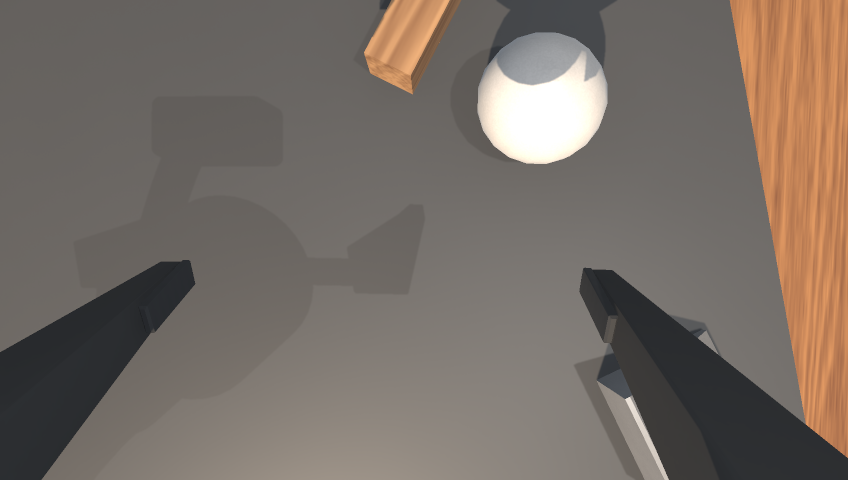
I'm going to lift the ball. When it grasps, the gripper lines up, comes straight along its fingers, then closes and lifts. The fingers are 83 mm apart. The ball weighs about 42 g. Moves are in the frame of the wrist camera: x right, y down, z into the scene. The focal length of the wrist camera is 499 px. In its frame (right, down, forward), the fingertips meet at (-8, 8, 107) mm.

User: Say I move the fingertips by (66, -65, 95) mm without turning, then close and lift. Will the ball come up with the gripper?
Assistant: Yes

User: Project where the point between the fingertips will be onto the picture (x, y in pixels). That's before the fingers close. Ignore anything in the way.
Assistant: (567, 98)

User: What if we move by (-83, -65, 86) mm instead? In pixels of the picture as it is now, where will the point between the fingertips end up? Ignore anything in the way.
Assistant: (188, 90)

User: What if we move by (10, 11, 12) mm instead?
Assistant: (430, 316)
